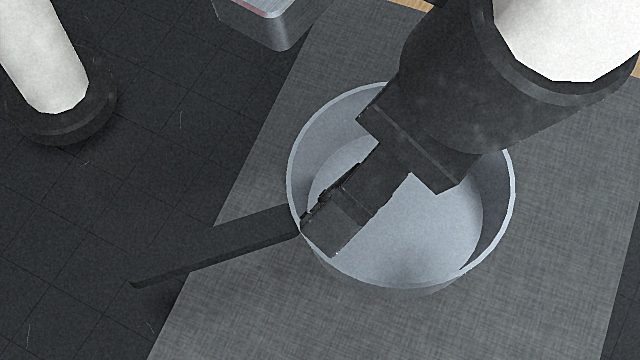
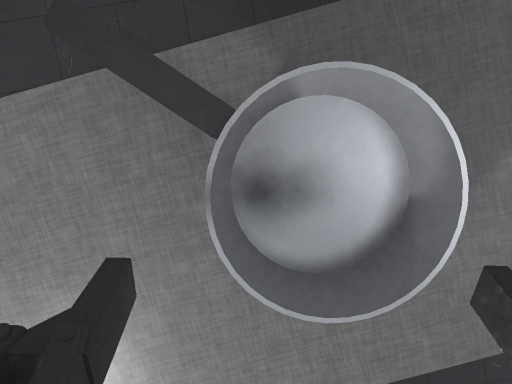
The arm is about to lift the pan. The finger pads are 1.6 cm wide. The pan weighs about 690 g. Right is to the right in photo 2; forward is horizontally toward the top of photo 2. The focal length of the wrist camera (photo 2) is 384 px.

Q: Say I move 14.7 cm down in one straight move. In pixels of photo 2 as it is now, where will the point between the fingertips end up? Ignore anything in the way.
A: [275, 203]

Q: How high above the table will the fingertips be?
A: 3.2 cm

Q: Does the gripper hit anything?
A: No.

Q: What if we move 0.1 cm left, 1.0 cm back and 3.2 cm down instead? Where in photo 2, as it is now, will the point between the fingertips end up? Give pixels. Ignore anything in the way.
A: [290, 276]

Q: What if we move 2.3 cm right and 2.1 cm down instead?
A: [360, 260]

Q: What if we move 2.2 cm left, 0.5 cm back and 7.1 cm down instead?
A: [241, 239]

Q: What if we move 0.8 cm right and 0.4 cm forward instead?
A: [333, 269]

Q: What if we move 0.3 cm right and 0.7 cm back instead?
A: [316, 302]

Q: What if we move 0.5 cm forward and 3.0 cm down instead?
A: [295, 241]
